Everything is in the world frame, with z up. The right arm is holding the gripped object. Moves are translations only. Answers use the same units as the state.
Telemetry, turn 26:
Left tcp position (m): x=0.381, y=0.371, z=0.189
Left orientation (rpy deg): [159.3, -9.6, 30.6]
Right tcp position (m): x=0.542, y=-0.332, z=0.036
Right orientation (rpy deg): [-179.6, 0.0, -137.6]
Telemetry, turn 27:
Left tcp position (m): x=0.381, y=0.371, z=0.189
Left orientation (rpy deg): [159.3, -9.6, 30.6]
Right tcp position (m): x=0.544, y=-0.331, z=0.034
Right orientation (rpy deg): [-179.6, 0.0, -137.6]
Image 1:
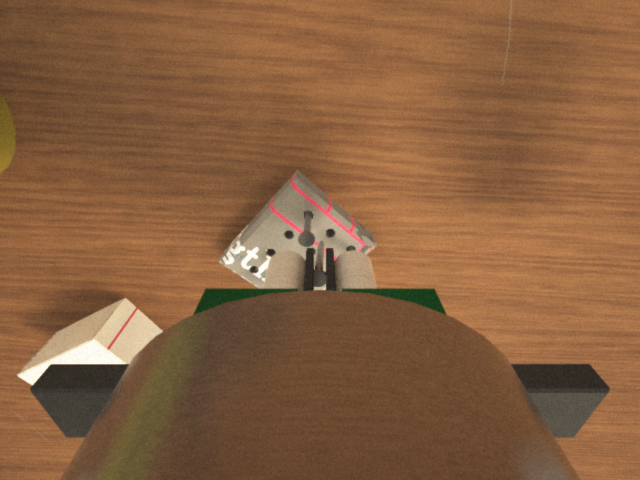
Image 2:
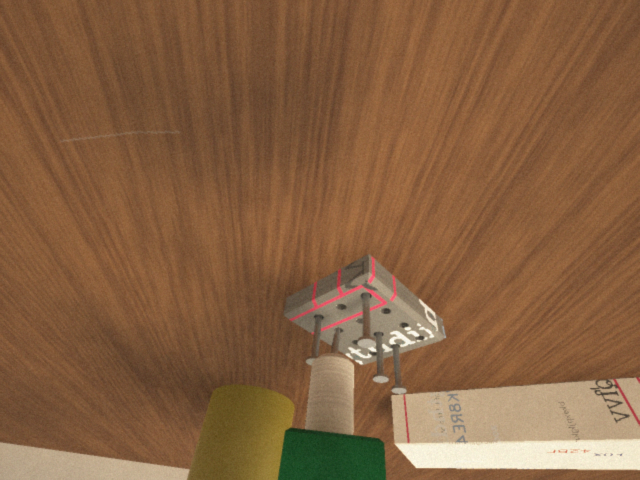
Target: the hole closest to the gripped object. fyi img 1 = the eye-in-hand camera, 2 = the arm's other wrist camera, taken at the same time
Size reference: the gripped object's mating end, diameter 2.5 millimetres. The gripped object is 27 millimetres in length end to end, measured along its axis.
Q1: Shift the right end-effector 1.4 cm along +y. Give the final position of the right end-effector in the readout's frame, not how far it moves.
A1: x=0.544, y=-0.317, z=0.034
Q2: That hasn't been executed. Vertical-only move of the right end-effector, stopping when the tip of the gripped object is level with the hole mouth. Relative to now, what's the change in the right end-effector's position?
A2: x=0.000, y=0.000, z=-0.006
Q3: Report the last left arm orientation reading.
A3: [159.3, -9.6, 30.6]
